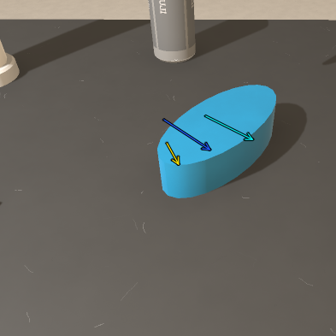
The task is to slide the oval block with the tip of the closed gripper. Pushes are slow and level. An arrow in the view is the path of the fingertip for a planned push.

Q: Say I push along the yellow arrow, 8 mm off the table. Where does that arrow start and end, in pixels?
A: From [166, 142] to [178, 164]

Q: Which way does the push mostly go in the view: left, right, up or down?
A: down

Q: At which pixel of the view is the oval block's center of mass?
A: [220, 137]

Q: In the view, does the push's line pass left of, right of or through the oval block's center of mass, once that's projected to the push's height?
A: Left of it

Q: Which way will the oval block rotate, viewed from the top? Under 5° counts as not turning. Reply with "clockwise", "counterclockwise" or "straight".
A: counterclockwise
